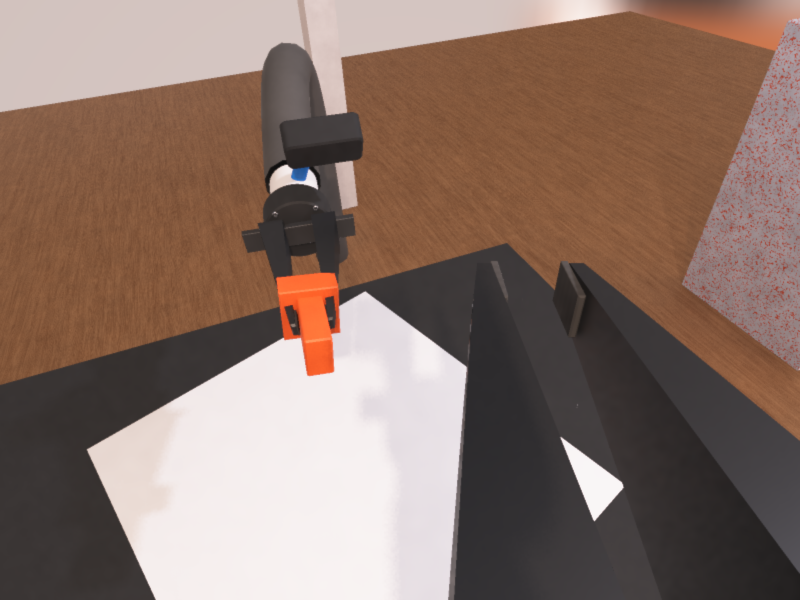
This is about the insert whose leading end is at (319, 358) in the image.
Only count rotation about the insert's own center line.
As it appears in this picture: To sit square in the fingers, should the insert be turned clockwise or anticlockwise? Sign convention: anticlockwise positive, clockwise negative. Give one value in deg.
5.8
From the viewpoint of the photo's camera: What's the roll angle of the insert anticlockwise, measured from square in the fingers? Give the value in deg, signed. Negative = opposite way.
-5.8
